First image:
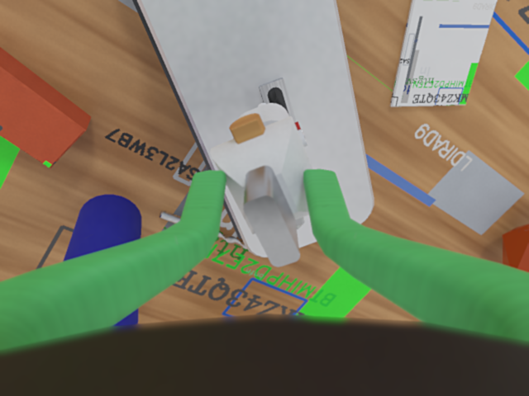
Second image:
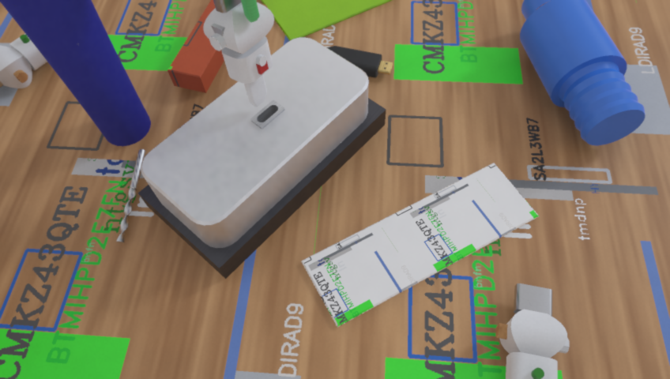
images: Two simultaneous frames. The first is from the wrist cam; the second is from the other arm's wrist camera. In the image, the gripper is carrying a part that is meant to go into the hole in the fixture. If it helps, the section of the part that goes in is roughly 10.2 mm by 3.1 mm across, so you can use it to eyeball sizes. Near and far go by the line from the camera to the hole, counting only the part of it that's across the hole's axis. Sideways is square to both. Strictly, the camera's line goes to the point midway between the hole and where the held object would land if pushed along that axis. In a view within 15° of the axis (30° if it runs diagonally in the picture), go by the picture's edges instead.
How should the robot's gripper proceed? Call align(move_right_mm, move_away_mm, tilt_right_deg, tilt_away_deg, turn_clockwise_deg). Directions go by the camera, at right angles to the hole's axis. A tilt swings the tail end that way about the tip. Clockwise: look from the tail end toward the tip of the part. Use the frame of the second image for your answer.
align(2.2, -3.5, 1, -11, 5)

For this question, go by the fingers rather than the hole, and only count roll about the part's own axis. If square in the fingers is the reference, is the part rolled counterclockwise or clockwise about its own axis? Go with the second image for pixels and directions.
counterclockwise
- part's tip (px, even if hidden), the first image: x=267, y=115
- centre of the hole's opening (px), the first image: x=278, y=105
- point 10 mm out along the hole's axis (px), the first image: x=286, y=118
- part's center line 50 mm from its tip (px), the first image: x=271, y=205
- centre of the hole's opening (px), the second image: x=267, y=113
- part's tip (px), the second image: x=259, y=102
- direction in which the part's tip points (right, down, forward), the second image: [0.10, 0.65, 0.76]
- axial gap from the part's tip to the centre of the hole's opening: 4.1 mm
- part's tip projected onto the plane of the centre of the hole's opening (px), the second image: x=261, y=108
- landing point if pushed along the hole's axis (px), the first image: x=265, y=110

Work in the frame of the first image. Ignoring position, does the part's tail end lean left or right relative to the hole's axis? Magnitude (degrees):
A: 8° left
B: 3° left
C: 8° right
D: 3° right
A

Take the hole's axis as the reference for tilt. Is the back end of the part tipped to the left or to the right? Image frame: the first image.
left
